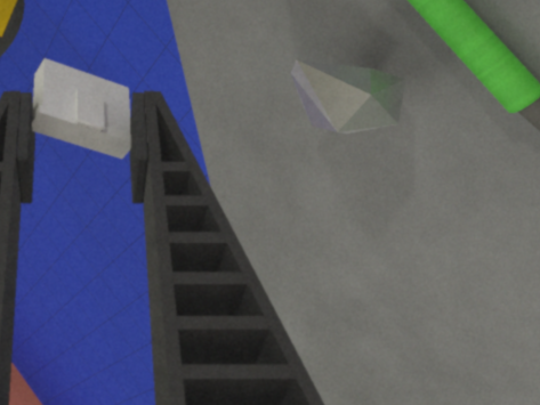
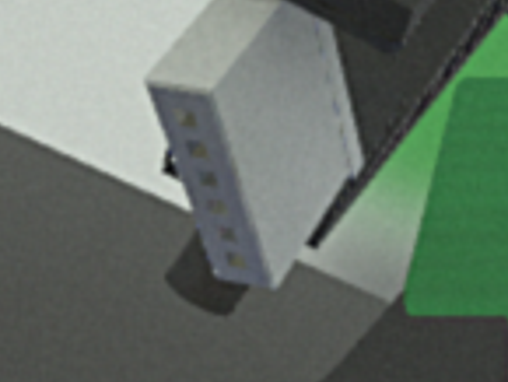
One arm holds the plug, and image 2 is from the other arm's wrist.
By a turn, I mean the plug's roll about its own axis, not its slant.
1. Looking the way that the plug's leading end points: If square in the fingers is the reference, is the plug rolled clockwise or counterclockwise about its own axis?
Clockwise

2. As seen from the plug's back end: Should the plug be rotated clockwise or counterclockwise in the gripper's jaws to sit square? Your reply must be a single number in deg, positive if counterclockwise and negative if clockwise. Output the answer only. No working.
26

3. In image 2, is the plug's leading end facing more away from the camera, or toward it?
Toward

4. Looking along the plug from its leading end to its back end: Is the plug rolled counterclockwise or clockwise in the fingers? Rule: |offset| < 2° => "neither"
Counterclockwise
